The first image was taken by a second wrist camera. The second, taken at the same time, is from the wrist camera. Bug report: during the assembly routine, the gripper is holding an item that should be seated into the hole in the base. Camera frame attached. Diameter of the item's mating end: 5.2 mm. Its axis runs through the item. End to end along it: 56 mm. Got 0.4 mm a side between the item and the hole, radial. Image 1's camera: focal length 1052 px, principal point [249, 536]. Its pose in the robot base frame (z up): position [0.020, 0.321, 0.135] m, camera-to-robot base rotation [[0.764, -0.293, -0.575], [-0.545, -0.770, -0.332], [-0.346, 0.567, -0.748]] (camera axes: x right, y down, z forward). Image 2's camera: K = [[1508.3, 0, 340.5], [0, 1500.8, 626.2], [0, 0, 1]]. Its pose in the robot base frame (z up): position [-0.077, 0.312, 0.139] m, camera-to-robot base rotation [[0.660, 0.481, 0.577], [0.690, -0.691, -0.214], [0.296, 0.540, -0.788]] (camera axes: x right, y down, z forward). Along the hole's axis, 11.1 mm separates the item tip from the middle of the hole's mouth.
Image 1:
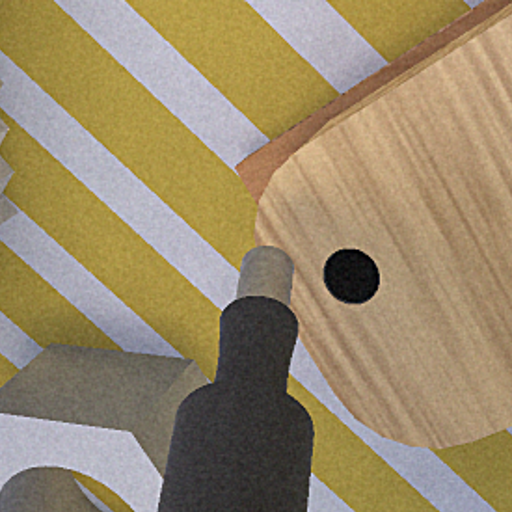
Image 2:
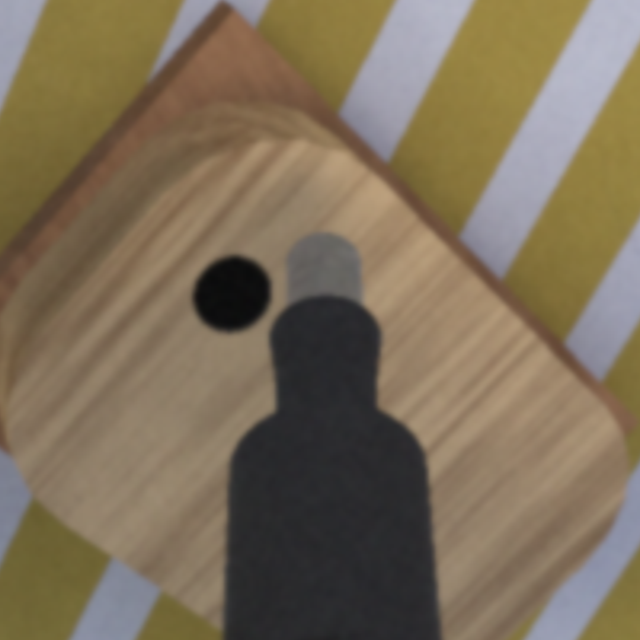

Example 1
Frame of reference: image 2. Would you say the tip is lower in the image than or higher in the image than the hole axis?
higher
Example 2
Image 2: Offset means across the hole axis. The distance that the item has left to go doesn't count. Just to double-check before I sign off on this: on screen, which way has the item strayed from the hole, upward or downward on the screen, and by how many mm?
Upward, 6 mm
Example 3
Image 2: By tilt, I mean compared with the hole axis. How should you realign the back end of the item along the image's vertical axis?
Tilt it up
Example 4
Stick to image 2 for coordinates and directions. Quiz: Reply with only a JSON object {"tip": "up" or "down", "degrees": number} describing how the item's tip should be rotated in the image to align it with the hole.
{"tip": "down", "degrees": 15.7}
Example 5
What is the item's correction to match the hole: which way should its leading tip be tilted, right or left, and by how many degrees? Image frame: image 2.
Left, 15.4 degrees
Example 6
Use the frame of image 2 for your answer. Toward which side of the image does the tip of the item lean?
Right
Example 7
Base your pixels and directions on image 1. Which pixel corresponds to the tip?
[267, 265]
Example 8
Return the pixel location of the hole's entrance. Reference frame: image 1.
[351, 276]
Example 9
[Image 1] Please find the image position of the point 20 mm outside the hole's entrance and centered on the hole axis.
[292, 359]
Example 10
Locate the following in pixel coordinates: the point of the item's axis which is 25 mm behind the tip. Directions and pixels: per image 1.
[239, 463]
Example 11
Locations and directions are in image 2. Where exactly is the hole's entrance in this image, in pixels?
[232, 294]
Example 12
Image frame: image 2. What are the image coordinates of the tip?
[323, 262]
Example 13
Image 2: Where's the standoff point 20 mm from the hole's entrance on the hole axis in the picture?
[305, 404]
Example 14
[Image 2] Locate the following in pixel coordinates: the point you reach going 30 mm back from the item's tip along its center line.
[330, 585]
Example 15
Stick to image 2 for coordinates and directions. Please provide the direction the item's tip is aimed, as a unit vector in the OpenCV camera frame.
[-0.02, -0.77, 0.64]
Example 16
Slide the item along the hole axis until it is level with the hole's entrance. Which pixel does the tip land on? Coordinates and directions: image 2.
[281, 210]
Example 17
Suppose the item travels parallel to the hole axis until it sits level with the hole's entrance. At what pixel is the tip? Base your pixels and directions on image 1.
[302, 226]
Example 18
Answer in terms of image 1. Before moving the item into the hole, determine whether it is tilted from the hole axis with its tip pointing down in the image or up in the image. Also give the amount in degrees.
up, 17.5°
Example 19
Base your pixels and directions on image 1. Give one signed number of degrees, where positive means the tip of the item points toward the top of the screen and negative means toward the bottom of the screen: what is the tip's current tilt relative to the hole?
17.5
